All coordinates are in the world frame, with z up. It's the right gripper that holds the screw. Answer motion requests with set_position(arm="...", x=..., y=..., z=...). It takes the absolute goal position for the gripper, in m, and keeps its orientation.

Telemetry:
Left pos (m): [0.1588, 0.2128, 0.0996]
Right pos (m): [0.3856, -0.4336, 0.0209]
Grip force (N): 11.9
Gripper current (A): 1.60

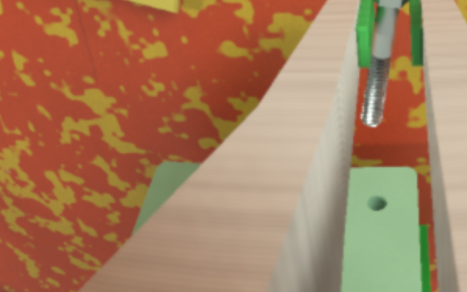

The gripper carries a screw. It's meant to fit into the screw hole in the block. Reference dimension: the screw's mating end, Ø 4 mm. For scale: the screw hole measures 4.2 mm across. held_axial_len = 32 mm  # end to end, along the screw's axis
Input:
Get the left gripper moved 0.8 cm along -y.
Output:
set_position(arm="left", x=0.1588, y=0.2048, z=0.0996)
